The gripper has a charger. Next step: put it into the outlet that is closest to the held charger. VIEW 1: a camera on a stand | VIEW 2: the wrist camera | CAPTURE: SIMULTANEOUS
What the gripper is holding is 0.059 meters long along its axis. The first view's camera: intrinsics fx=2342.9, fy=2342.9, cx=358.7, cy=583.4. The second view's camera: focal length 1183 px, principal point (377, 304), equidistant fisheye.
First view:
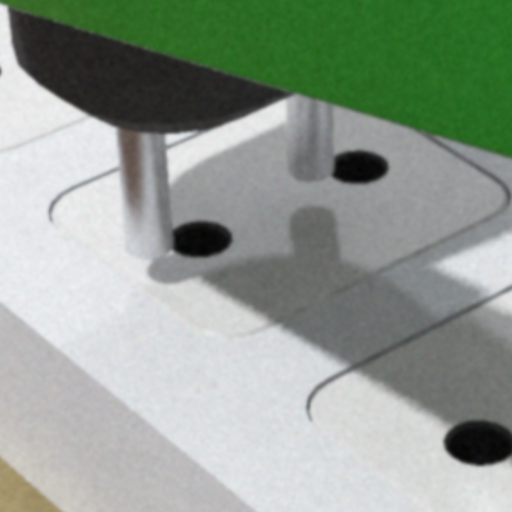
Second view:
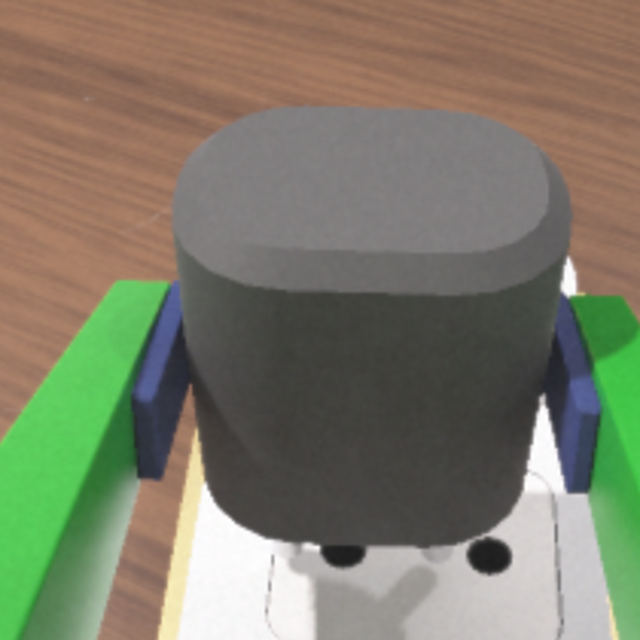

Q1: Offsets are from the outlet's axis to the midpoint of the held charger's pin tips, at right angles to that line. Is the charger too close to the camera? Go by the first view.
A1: Yes.

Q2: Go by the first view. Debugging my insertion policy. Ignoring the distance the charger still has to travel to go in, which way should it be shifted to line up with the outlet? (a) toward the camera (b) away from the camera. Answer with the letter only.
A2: b

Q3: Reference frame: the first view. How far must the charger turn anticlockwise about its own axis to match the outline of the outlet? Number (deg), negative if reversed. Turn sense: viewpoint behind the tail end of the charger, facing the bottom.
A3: -1

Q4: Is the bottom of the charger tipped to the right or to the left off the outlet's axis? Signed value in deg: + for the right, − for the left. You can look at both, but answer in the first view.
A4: 0

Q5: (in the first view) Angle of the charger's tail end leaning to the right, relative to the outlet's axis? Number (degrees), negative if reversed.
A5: 0
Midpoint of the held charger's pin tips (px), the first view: (232, 210)
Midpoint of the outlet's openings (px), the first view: (280, 202)
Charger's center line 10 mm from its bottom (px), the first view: (227, 116)
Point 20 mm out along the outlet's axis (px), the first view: (274, 12)
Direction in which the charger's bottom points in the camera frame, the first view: [0.00, 0.74, 0.68]
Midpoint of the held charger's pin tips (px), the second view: (361, 549)
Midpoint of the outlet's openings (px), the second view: (416, 552)
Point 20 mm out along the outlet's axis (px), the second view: (425, 456)
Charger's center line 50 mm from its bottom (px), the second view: (370, 251)
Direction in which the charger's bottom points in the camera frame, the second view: [-0.03, 0.72, 0.69]
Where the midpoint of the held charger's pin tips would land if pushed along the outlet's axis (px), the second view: (361, 562)
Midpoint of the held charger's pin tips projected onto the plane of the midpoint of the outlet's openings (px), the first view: (233, 238)
